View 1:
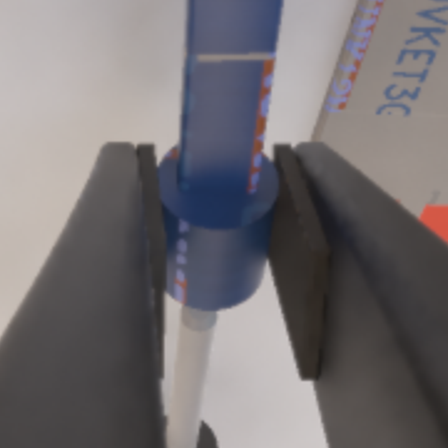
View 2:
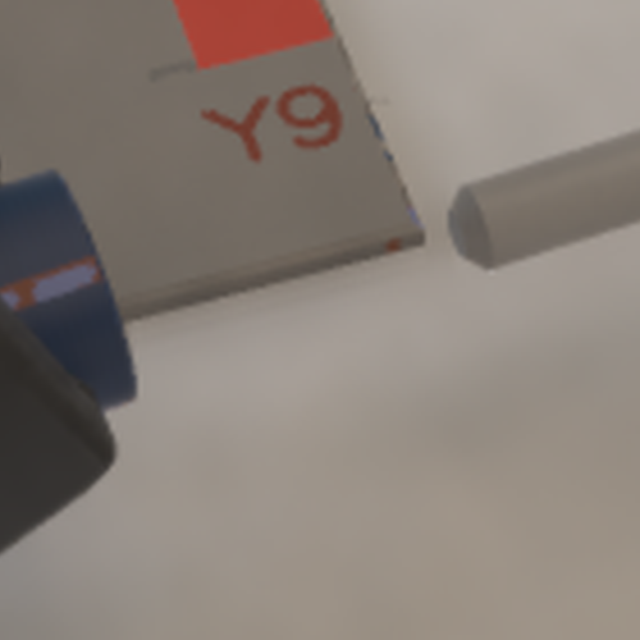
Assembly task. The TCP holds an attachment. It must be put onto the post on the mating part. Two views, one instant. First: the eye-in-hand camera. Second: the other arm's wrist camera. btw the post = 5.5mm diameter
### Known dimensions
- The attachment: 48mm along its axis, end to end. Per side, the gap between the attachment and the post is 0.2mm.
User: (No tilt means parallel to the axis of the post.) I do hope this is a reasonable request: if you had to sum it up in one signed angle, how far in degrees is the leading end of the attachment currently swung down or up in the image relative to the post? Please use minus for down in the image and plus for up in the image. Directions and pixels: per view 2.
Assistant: +2°
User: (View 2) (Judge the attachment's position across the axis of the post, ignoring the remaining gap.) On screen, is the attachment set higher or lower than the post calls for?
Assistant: higher
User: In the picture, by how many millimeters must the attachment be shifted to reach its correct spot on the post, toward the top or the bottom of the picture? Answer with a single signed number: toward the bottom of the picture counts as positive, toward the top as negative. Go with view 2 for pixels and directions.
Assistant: +3.6 mm
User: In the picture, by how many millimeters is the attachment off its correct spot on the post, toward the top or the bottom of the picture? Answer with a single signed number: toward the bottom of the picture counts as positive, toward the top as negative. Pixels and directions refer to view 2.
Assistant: -3.6 mm
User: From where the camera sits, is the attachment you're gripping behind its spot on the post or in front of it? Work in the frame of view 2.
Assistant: In front
